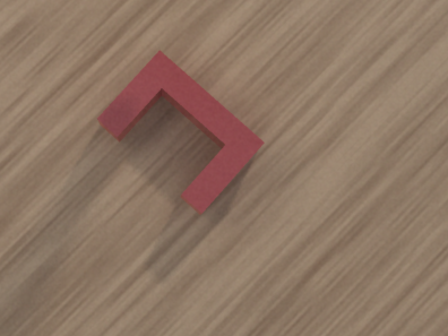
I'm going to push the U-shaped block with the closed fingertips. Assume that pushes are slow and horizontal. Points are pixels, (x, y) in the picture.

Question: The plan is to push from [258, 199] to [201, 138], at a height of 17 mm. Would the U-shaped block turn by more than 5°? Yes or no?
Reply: No
